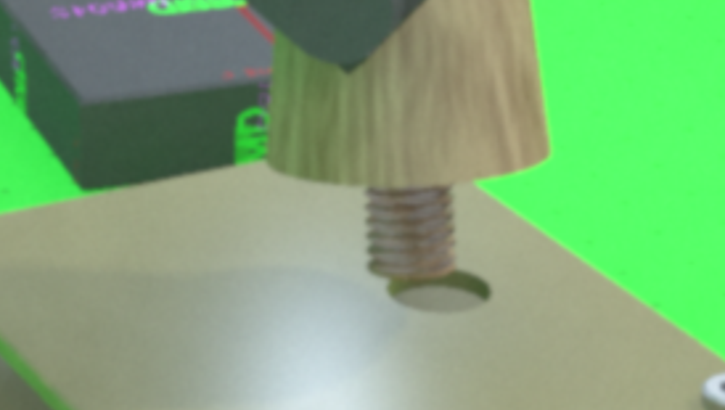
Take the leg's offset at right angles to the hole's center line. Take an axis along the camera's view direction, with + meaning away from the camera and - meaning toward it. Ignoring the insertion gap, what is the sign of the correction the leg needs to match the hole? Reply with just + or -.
+
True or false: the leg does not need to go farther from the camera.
False
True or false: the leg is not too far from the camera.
True
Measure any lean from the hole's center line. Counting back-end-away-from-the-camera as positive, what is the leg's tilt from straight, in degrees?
11.1 degrees
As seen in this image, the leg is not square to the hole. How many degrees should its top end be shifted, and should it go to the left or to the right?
3.8 degrees, to the right
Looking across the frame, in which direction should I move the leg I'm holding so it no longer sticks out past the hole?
To the right.
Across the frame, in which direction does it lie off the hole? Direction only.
left
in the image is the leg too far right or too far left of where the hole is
too far left
